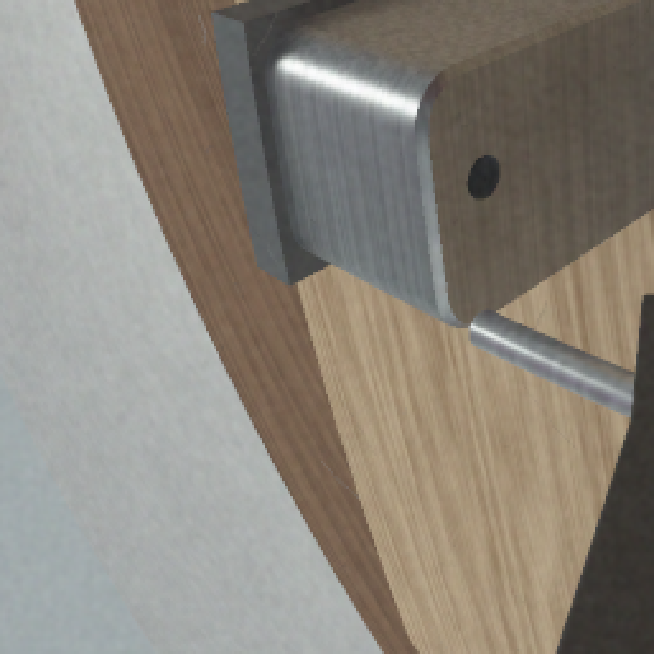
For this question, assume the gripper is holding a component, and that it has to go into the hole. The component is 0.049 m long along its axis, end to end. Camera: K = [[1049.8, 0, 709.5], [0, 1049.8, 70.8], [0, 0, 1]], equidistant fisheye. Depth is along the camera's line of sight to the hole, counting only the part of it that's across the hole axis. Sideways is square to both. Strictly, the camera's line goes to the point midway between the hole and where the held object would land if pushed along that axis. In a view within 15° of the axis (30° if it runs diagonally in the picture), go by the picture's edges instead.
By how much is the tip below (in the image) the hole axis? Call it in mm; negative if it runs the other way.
14.3

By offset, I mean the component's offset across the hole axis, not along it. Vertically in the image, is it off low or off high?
Low

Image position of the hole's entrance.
[484, 177]

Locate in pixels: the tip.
[481, 327]

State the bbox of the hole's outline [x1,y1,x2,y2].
[467, 154, 500, 200]

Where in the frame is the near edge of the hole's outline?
[470, 170]

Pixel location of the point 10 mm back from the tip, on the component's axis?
[555, 361]

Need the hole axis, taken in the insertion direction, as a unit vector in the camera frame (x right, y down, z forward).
[-0.83, -0.20, 0.51]

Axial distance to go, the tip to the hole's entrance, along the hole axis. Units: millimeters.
4.0 mm

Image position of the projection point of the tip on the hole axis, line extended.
[512, 188]

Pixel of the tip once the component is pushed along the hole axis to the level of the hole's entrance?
[453, 314]
